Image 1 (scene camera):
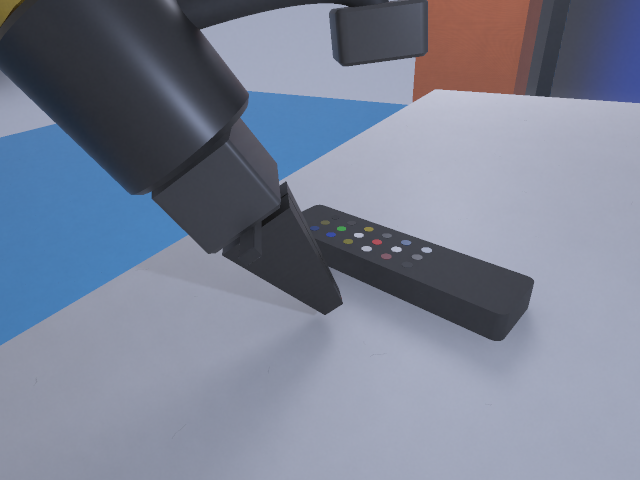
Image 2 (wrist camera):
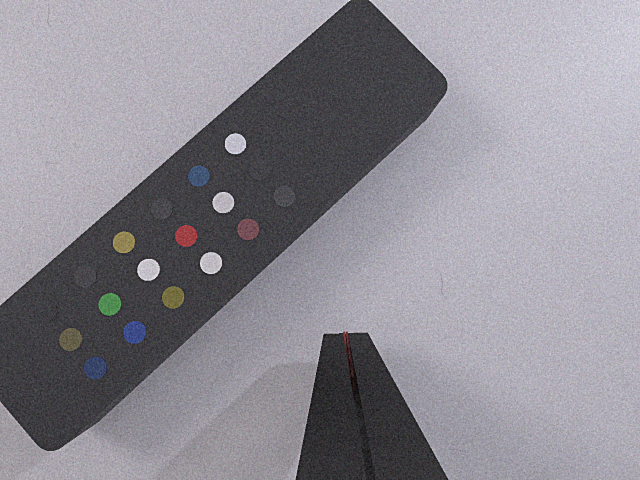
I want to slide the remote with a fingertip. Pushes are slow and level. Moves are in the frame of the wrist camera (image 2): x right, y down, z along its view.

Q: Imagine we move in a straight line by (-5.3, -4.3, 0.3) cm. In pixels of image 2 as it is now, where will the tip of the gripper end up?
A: (194, 219)

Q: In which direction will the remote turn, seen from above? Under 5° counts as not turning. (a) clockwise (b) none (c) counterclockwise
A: a
